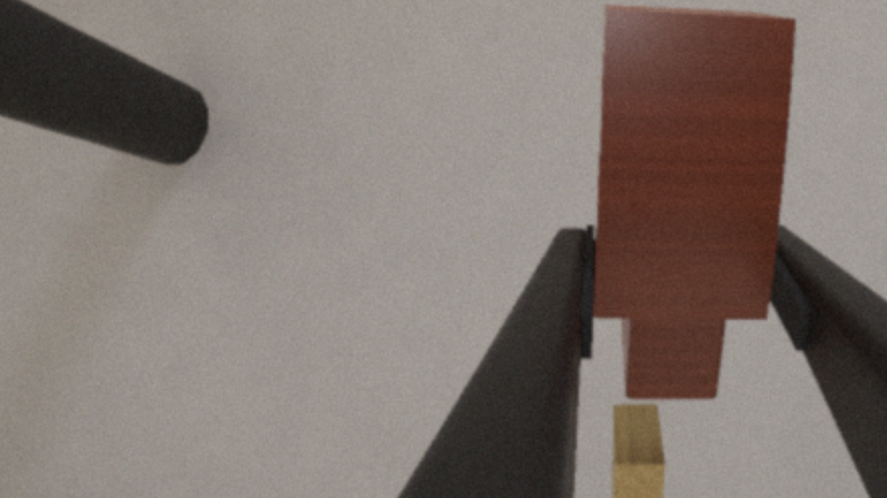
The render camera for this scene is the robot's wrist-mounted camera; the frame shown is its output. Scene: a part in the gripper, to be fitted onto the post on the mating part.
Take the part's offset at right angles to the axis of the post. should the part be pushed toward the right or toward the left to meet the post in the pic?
toward the left
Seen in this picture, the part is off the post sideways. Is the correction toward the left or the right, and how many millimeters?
Toward the left, 3.2 mm
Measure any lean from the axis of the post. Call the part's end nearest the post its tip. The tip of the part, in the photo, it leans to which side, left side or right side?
left
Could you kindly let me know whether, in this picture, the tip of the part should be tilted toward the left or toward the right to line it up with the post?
The tip should be tilted toward the right.
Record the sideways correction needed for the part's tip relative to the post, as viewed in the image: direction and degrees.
Right, 1.9°
